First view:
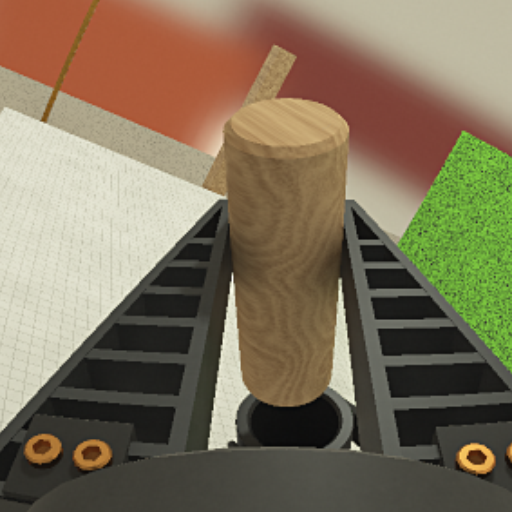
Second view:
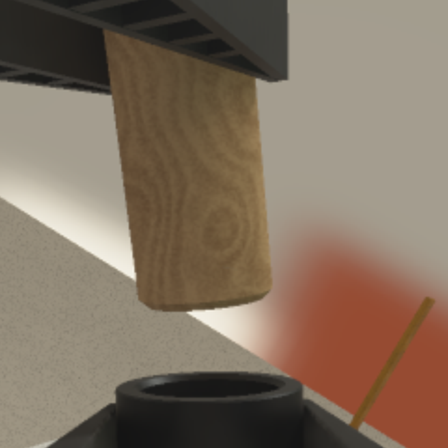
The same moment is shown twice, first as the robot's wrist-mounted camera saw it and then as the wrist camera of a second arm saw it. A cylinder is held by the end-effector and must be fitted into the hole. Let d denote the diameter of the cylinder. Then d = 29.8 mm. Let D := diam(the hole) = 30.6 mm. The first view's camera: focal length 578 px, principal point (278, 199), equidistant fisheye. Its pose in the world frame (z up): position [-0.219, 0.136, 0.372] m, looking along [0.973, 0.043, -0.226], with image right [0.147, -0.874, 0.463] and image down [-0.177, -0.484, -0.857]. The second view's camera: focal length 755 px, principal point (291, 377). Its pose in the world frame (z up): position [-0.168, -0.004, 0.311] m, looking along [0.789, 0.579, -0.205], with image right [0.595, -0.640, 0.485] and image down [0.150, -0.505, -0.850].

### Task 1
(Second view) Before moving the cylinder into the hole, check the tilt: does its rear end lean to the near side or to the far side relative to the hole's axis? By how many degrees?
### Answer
near side, 6 deg
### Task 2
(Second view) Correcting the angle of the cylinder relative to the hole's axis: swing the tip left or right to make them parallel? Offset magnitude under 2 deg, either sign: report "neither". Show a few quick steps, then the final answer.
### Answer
Tip at (206, 300)
30 mm back along its center line: (192, 161)
If it were straight, that would be at (204, 161)
The difference has a component of 11.8 px left
At about 4.69 px/mm, that's 11.8 / 4.69 = 2.5 mm
Its rear end leans asin(2.5 / 30) = 5° that way, so its tip points right
Answer: left
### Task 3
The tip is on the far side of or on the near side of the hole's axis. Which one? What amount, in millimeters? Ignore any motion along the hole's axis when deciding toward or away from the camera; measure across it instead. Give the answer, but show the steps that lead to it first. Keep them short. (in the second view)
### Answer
The second view: tip at (206, 300), hole at (210, 384)
The first view: tip at (286, 374), hole at (294, 418)
Let g be the gap along the axis, d the offset away from the second view's camera, and s the offset to the right in the second view
s ≈ -0.4 mm
In the second view it looks 18.6 mm out along the axis: 0.99 g + 0.16 d = 18.6
In the first view it looks -3.1 mm across the axis (right is positive): -0.62 d + 0.79 s = -3.1
Solving: g = 18.1 mm, d = 4.5 mm
Answer: far side, 4.5 mm
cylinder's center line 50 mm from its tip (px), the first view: (286, 257)
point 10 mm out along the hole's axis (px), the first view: (295, 398)
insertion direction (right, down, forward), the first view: [0.00, 0.90, 0.44]
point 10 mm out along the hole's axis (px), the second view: (209, 339)
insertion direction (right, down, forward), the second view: [0.00, 0.99, 0.15]
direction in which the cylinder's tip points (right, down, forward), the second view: [0.08, 0.96, 0.26]
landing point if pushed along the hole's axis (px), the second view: (208, 381)
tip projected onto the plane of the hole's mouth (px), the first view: (286, 411)
